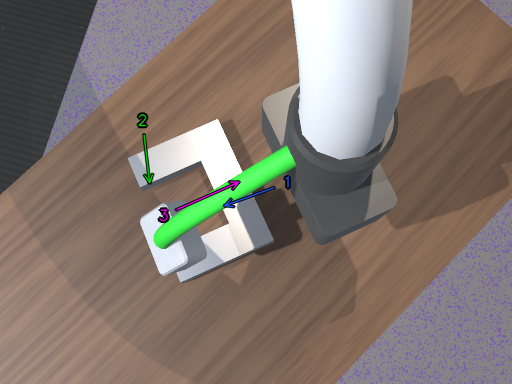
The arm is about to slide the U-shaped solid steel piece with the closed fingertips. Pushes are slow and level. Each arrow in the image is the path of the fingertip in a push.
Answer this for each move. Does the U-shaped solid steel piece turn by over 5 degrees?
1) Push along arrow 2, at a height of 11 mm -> Yes.
